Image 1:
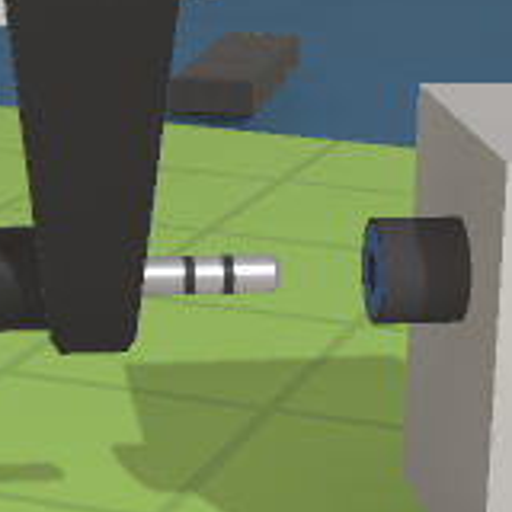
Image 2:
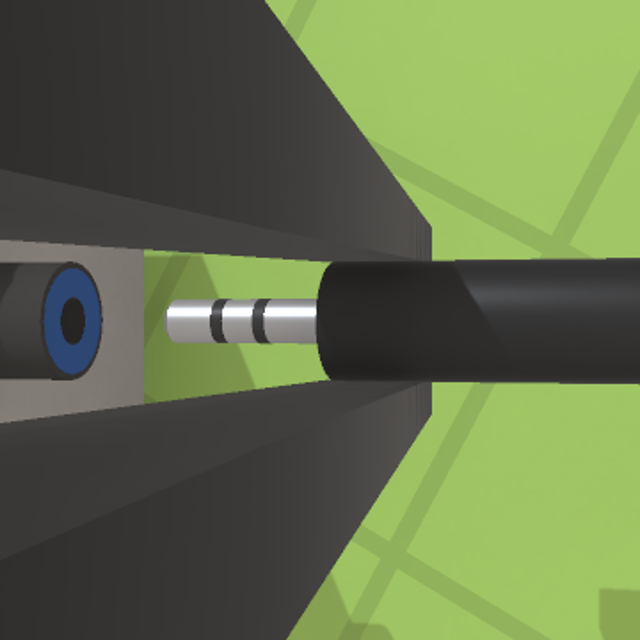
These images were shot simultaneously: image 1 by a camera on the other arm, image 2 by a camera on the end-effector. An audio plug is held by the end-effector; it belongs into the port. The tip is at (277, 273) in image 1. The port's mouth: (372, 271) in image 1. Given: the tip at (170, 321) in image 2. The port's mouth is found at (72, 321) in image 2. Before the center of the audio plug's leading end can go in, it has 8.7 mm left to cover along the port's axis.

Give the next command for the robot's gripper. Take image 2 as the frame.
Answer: It's lined up and straight, so slide it straight in.
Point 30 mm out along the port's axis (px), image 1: (40, 279)
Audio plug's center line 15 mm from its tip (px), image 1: (111, 276)
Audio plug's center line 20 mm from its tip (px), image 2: (410, 321)
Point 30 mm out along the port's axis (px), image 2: (426, 322)
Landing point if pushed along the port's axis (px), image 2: (72, 320)
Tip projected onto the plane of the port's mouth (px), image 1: (372, 271)
